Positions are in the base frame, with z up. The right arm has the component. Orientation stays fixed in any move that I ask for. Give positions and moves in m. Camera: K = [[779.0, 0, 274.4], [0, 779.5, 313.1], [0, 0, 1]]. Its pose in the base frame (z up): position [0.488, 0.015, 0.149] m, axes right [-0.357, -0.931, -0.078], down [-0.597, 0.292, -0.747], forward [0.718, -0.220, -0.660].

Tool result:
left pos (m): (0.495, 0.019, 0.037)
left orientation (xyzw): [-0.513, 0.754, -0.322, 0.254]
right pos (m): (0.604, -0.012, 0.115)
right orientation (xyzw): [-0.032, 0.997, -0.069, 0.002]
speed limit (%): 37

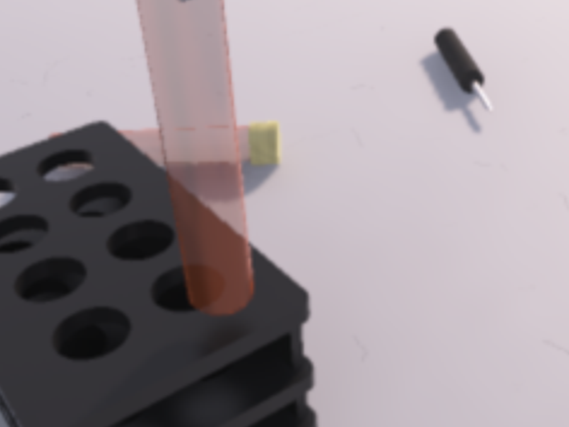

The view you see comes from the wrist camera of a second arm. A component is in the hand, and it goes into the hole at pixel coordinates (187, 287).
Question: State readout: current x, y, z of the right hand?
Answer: (0.604, -0.012, 0.115)
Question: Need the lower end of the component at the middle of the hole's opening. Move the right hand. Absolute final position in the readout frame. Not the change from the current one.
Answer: (0.617, -0.008, 0.109)
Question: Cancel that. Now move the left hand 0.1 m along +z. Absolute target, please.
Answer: (0.495, 0.019, 0.137)
